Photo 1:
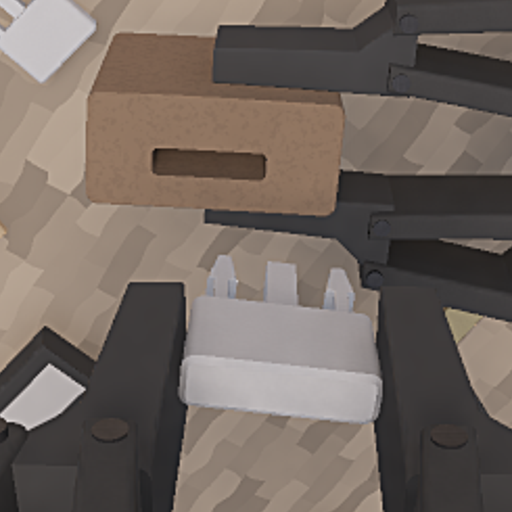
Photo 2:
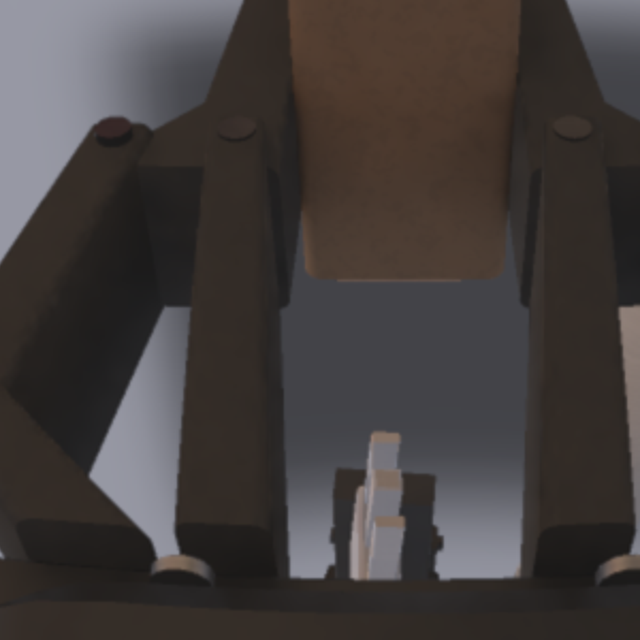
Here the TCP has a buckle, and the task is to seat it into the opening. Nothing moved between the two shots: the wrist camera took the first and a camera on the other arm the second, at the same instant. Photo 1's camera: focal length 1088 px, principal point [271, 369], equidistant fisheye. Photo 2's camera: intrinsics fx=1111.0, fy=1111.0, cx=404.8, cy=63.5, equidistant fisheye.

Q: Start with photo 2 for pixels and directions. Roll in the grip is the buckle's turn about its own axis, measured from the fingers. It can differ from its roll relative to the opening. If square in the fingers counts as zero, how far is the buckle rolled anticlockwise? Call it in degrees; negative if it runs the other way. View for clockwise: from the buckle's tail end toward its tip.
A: -6
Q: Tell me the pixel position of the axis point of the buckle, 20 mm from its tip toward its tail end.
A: [379, 534]
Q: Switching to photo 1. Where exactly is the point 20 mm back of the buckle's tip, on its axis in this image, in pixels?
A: [280, 321]
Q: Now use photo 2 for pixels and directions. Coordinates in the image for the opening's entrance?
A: [419, 158]
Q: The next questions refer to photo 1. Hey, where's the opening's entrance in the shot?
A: [208, 164]
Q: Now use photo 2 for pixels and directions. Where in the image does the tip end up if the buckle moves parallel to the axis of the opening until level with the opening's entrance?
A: [383, 211]
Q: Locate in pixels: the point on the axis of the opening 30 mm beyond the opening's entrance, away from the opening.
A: [418, 291]
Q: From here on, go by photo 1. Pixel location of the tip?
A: [279, 275]
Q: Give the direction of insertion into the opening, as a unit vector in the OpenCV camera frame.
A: [-0.02, -0.55, 0.84]
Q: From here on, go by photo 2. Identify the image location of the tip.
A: [387, 478]
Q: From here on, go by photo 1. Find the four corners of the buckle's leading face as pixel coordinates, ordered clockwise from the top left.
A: [217, 254], [344, 269], [340, 296], [214, 282]
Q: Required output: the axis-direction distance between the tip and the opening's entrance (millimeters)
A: 66.3 mm
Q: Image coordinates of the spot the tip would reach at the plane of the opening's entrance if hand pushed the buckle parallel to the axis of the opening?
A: [272, 145]
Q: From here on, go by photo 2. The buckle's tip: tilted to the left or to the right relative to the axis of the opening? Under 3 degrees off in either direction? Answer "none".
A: Right
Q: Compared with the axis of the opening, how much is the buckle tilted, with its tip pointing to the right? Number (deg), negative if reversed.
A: +6
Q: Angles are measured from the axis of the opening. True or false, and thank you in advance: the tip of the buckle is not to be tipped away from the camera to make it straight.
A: False
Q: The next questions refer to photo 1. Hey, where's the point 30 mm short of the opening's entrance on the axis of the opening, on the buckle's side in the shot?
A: [204, 216]
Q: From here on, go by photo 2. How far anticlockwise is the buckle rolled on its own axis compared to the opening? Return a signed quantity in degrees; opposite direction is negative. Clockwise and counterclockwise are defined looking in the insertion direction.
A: -3
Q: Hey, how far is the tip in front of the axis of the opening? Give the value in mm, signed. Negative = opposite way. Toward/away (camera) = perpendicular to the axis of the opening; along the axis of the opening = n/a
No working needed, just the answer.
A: +14.8
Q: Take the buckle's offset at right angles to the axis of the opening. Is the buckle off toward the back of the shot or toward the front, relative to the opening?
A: Toward the front
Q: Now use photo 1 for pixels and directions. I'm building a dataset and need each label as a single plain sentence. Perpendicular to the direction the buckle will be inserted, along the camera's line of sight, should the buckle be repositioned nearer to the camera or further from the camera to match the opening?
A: It should be repositioned further from the camera.
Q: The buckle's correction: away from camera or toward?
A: Away from the camera.
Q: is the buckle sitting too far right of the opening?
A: yes
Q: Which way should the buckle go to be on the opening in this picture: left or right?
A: left
